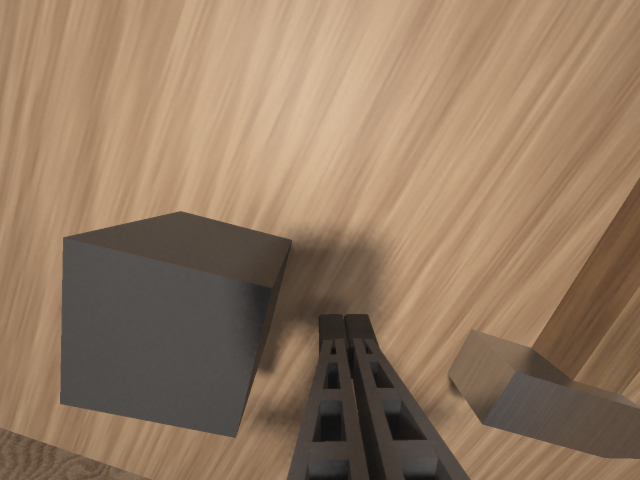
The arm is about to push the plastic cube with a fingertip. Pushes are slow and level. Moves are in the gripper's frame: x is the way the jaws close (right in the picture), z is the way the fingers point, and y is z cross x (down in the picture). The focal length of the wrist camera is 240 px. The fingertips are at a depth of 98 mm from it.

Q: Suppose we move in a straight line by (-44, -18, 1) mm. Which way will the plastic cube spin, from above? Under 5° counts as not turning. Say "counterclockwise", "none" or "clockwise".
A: counterclockwise

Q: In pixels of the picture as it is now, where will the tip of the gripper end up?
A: (230, 289)

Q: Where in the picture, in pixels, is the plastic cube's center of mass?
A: (203, 302)

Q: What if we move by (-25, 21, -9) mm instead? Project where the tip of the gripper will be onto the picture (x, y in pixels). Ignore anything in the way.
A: (282, 389)
